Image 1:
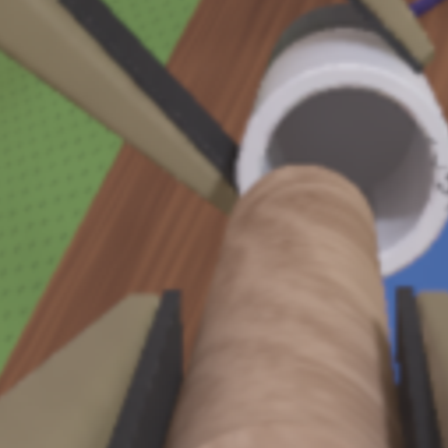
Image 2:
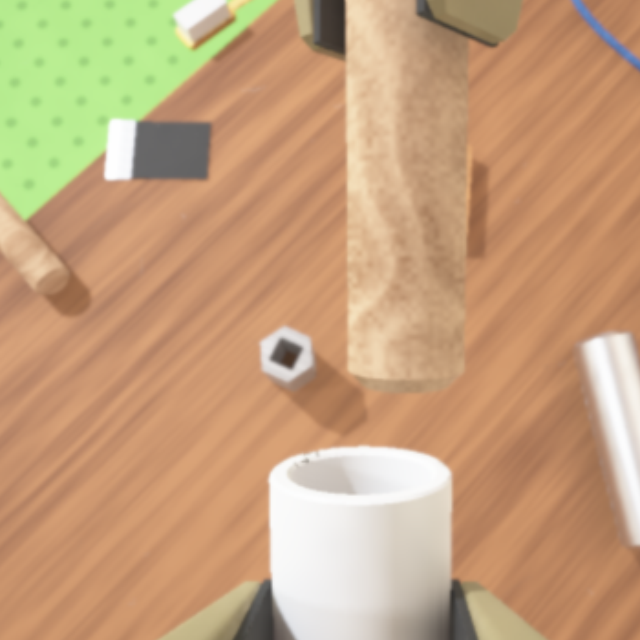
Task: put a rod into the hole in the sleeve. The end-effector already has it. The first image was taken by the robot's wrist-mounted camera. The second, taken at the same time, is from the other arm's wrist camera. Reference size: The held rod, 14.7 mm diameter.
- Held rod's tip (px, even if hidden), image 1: (302, 235)
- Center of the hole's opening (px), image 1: (347, 174)
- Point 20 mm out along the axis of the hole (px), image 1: (350, 222)
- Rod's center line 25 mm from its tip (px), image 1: (295, 317)
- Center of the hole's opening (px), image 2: (361, 470)
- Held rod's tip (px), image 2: (406, 385)
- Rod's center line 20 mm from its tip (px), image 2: (406, 227)
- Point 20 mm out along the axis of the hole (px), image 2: (360, 317)
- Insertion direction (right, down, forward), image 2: [0.00, 0.99, 0.12]
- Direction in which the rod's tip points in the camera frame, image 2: [0.00, 0.99, 0.12]
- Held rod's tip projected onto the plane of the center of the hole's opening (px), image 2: (405, 471)
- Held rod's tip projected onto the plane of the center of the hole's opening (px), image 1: (304, 207)

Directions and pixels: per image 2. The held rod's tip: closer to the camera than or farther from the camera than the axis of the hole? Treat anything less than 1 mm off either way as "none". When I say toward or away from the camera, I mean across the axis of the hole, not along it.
none

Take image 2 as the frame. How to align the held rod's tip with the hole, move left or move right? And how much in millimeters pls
6 mm left

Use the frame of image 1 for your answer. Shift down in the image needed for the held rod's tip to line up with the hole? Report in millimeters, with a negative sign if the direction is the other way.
-3

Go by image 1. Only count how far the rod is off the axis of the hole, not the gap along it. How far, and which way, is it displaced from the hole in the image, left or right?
5 mm left

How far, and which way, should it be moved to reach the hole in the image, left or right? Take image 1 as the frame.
5 mm right
